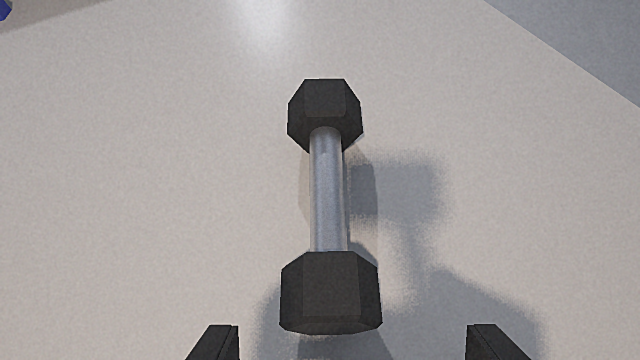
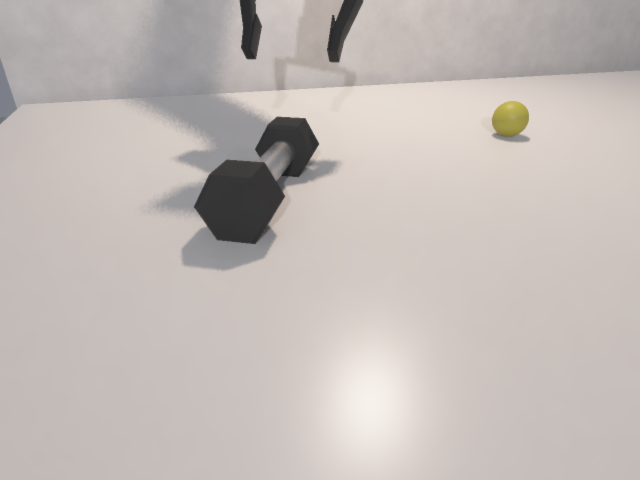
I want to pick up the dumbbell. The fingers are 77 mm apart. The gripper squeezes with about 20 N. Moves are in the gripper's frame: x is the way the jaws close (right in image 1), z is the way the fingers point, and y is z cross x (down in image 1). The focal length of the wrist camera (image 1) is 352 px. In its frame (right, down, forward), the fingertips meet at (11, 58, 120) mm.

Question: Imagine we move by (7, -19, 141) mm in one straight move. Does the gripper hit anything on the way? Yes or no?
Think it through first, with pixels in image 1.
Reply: Path of the gripper's tip: (352, 350) to (345, 203)
Height above the table: 107 mm to 12 mm
Nothing is in the way.
Answer: No
